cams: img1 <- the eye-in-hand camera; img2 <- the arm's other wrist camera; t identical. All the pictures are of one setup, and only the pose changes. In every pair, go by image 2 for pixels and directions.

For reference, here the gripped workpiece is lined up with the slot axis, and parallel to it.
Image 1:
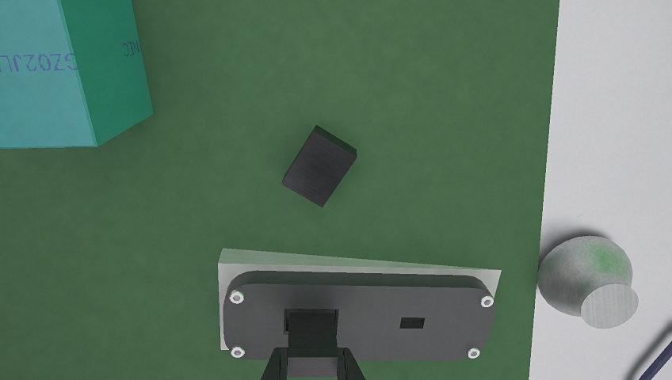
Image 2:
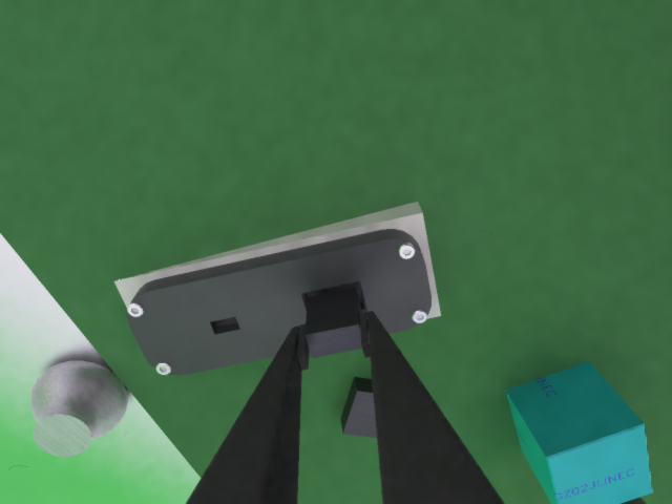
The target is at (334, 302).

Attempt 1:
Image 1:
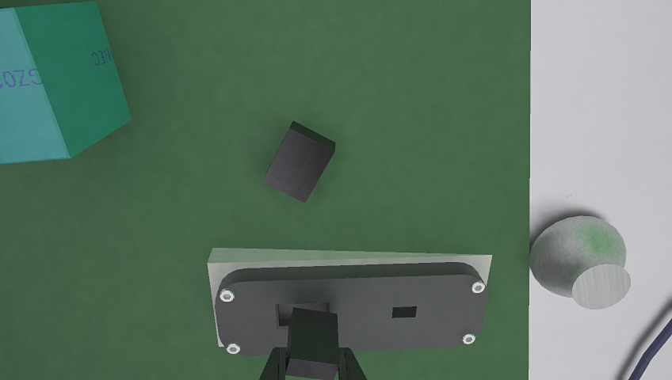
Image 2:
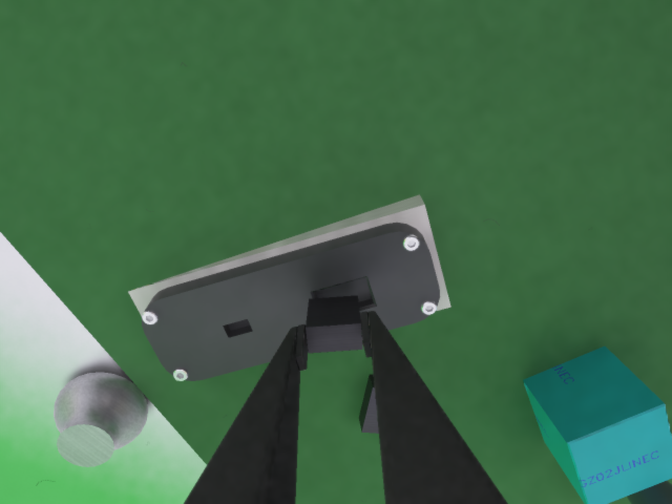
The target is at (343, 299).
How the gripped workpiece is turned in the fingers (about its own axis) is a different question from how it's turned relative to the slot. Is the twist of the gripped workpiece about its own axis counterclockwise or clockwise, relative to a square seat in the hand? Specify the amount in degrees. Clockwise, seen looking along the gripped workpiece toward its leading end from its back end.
clockwise, 9°
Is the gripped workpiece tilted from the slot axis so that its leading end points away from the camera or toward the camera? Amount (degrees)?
away, 7°
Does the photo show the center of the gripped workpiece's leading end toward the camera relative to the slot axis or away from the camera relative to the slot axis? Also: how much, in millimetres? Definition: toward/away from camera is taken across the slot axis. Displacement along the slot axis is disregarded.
away, 2 mm
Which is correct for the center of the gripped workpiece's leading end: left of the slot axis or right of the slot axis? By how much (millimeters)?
left, 3 mm
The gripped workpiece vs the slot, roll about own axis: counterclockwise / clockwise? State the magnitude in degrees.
clockwise, 13°

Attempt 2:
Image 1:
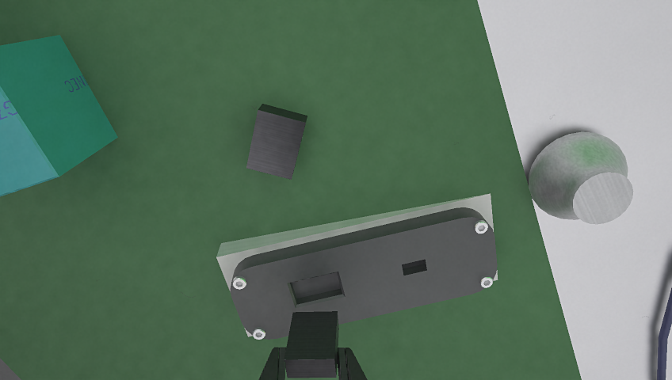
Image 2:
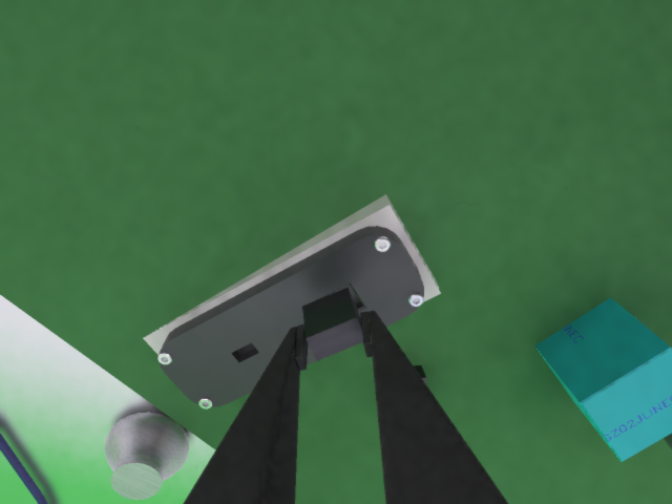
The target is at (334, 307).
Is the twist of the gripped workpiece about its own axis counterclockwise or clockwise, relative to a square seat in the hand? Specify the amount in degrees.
counterclockwise, 9°
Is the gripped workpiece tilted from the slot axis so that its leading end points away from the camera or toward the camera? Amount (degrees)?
away, 6°
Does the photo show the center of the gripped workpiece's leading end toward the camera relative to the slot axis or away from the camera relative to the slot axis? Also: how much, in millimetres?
toward, 7 mm
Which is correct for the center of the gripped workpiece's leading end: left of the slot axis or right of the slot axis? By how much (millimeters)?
left, 2 mm
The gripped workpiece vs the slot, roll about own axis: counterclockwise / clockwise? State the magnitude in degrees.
clockwise, 9°

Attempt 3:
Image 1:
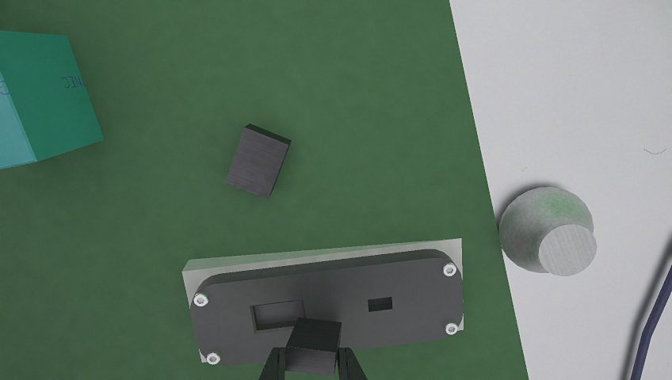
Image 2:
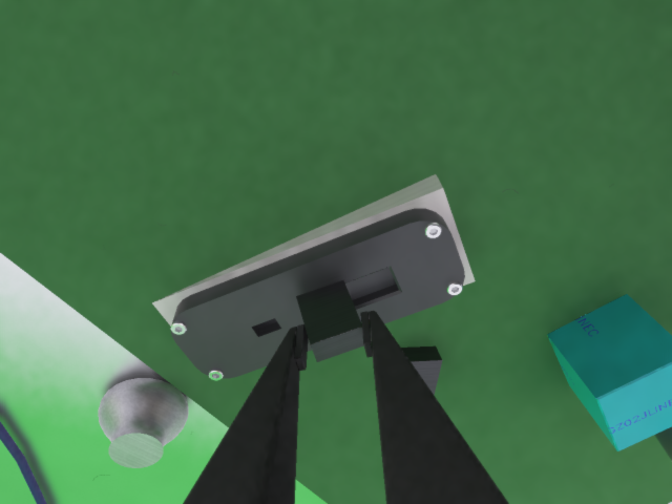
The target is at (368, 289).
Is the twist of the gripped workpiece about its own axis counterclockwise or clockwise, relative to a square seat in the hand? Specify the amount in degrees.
clockwise, 1°
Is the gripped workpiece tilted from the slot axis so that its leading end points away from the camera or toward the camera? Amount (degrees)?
toward, 5°
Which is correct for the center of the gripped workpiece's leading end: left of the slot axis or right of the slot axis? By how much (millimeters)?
left, 17 mm
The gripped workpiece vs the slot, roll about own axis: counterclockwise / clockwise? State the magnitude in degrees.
clockwise, 10°

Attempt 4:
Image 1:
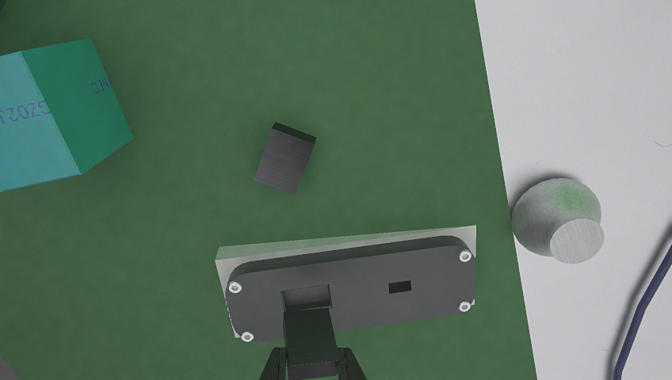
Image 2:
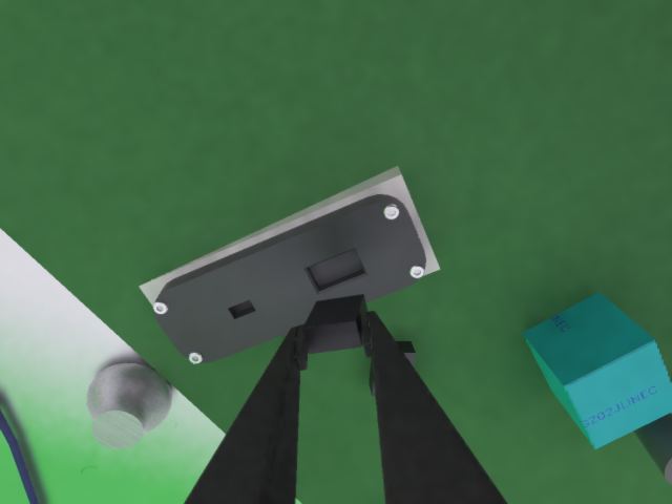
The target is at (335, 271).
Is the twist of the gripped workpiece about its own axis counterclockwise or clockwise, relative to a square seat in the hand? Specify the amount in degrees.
clockwise, 1°
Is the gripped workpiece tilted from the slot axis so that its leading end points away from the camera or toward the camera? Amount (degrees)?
away, 10°
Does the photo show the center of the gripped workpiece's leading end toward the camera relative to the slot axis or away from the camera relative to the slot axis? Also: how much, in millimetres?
away, 5 mm
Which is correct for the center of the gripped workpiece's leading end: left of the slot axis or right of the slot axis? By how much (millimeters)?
right, 2 mm
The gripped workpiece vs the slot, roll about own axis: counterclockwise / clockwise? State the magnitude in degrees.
clockwise, 11°

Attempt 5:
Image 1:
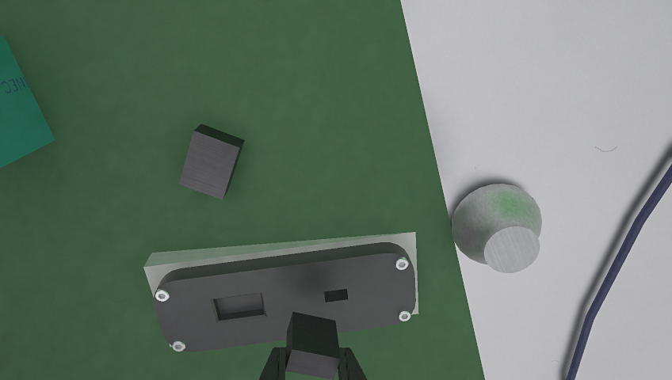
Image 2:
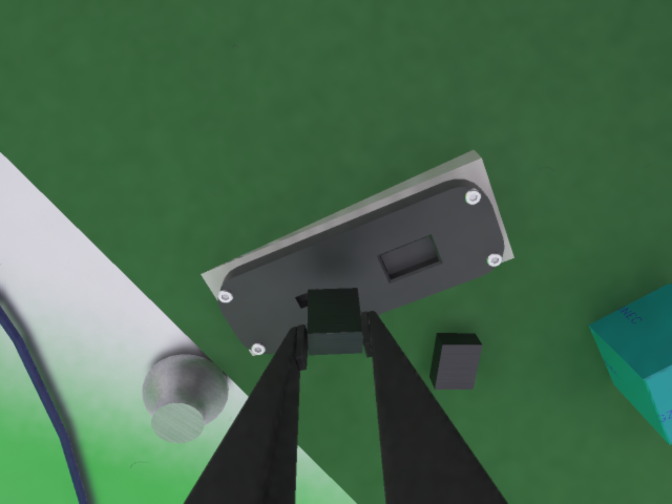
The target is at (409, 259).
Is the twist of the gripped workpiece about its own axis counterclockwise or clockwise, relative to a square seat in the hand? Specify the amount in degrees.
clockwise, 12°
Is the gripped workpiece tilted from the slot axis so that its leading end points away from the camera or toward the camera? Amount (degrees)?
toward, 7°
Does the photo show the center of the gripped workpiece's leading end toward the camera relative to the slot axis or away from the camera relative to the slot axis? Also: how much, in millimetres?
away, 4 mm
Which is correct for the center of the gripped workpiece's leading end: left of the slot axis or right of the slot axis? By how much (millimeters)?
left, 30 mm
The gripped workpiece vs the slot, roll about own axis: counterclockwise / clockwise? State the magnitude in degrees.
clockwise, 23°
